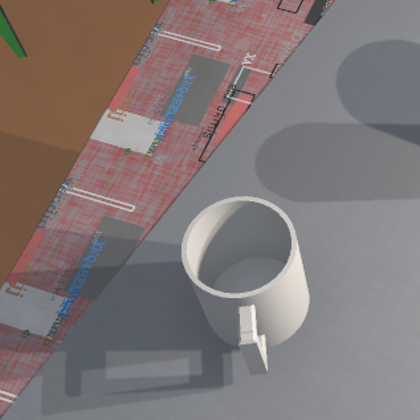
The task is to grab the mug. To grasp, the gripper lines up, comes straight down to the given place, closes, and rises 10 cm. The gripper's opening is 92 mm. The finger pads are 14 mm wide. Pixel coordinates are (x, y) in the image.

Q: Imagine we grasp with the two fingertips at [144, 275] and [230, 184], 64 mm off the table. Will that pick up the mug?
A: No
